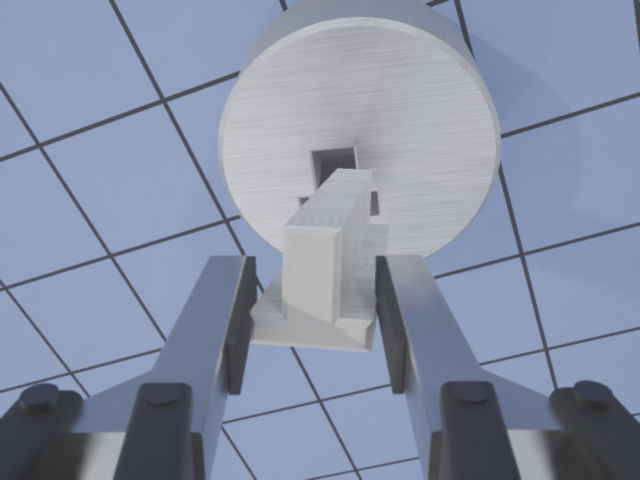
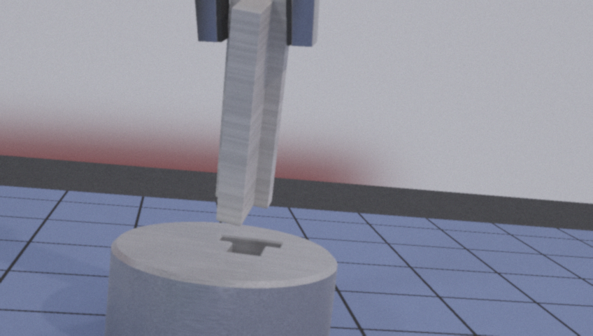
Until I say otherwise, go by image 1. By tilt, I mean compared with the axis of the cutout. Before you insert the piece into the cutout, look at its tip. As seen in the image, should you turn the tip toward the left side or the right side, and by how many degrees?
The left side, 5 degrees
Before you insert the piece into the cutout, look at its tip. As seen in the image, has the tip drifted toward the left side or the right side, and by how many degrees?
The right side, 5 degrees
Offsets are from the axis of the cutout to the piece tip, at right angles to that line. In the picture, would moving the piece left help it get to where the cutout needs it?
Yes
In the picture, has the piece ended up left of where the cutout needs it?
No
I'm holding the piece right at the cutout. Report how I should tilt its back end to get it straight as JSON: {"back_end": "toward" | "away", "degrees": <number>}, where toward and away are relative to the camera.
{"back_end": "away", "degrees": 20}
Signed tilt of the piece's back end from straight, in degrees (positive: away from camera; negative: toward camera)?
-20°
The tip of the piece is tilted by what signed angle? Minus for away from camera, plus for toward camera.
-20°
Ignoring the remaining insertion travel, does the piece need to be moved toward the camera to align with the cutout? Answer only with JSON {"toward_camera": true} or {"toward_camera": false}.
{"toward_camera": false}
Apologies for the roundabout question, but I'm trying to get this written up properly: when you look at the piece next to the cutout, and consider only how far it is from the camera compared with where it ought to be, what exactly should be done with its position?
Move it farther from the camera
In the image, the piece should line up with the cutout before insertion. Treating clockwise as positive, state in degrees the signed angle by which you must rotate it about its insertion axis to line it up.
-7°
